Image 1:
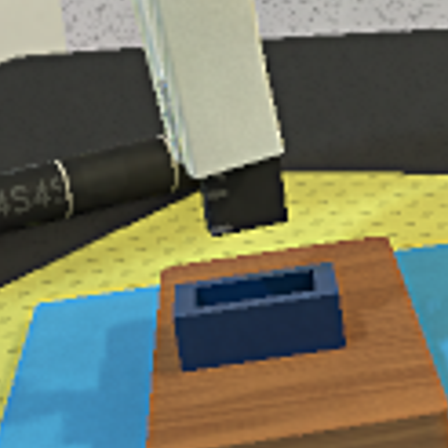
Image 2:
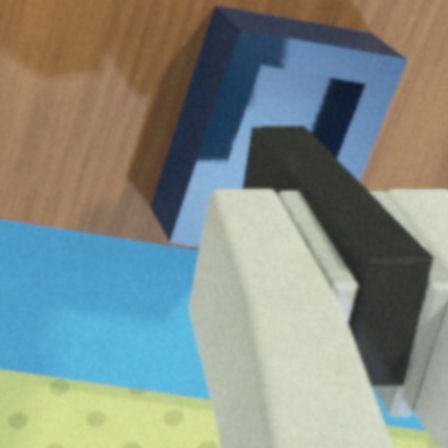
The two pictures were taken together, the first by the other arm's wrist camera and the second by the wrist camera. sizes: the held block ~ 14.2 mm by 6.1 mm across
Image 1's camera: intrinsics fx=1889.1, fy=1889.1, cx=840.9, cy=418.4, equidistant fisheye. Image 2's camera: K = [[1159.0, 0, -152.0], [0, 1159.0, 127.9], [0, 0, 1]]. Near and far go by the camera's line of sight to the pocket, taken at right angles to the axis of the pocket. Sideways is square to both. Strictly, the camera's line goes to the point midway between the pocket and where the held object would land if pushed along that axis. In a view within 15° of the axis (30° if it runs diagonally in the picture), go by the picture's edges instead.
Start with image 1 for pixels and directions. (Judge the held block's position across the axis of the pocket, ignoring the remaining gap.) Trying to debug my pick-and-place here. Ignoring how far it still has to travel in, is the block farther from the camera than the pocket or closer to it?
Farther
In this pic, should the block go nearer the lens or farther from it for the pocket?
Nearer
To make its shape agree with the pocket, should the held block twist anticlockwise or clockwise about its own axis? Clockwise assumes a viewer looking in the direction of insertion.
Clockwise
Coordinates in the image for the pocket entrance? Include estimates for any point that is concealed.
[254, 288]
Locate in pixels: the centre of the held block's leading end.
[247, 226]
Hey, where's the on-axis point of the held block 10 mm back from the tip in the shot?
[240, 173]
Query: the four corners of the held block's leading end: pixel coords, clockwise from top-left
[206, 230], [281, 215], [288, 222], [212, 238]
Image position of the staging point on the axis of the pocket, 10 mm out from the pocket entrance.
[247, 234]
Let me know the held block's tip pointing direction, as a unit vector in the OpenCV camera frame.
[0.04, 0.92, 0.39]
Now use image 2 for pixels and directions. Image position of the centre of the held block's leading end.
[267, 180]
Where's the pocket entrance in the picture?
[285, 154]
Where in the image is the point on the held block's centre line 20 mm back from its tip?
[340, 267]
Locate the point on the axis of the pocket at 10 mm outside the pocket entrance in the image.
[316, 189]
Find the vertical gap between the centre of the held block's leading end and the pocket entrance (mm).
10
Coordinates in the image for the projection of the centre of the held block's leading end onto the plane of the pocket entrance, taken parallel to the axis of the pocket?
[239, 145]
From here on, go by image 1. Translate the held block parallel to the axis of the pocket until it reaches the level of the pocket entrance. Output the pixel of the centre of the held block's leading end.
[254, 279]
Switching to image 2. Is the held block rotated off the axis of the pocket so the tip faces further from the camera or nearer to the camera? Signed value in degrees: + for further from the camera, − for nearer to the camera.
-1
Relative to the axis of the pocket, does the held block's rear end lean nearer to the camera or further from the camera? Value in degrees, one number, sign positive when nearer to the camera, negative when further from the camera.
-1
